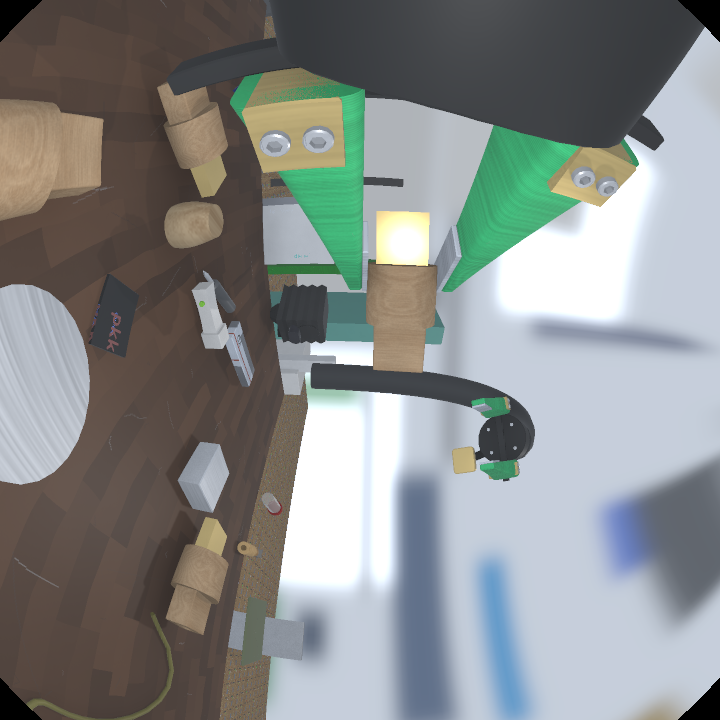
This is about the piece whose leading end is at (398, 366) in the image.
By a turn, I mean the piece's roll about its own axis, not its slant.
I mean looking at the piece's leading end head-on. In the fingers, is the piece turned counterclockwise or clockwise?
Counterclockwise
